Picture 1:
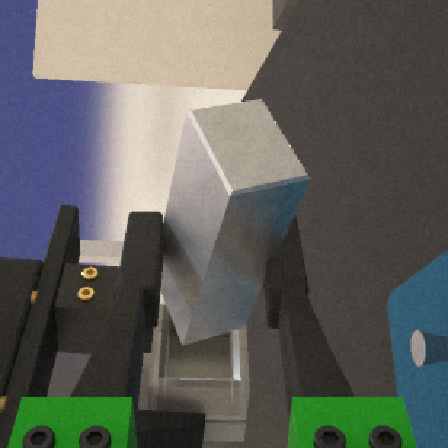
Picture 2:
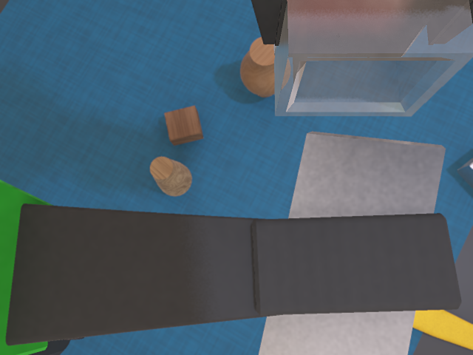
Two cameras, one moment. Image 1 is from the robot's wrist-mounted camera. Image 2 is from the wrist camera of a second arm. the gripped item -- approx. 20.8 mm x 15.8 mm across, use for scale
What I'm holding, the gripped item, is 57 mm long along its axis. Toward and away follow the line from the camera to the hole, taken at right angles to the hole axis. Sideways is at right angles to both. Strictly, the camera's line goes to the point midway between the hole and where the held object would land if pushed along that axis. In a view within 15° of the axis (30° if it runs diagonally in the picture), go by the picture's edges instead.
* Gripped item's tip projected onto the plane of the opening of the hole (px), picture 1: x=196, y=332
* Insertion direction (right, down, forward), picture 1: [-0.03, 0.80, 0.60]
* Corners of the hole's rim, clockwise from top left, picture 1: x=169, y=305, x=231, y=307, x=234, y=375, x=164, y=373
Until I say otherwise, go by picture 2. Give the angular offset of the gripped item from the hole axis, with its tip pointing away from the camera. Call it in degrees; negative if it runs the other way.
-4
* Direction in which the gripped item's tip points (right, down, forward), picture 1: [-0.18, 0.63, 0.75]
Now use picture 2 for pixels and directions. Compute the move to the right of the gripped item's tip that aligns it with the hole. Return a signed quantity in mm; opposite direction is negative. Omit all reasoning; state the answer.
-2.1
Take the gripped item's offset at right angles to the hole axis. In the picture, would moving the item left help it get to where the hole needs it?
Yes
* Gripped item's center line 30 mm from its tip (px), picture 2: x=341, y=321
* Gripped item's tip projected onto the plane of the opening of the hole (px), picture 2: x=371, y=87
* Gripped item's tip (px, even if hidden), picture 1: x=197, y=300
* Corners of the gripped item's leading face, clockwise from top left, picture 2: x=312, y=131, x=441, y=145, x=437, y=166, x=329, y=152
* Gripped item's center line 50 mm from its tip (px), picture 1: x=239, y=167
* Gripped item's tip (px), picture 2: x=376, y=149
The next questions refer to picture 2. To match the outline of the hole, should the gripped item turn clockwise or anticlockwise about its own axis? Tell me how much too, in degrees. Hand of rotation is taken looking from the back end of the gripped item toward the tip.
Clockwise, 24°
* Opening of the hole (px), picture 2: x=359, y=89
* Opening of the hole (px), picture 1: x=200, y=338
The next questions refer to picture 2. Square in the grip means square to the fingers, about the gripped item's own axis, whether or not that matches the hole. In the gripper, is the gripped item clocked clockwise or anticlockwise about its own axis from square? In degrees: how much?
Anticlockwise, 22°
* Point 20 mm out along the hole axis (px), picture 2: x=367, y=195
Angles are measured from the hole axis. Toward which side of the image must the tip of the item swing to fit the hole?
Left
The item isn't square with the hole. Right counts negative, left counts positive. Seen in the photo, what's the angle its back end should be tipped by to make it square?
-15°
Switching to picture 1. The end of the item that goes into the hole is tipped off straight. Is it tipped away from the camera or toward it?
away
